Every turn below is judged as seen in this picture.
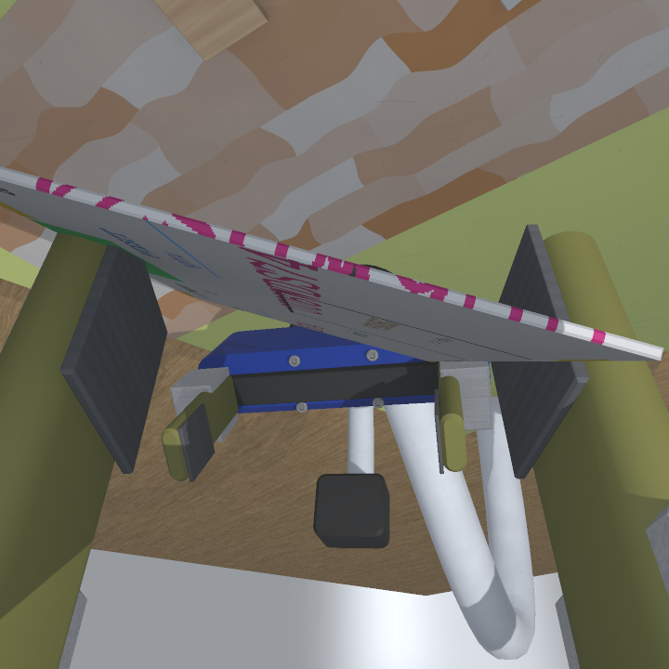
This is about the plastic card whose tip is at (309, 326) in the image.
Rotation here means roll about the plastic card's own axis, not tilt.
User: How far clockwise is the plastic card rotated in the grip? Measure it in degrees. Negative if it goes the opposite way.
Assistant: +14
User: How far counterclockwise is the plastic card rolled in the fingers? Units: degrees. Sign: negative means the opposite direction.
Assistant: -14
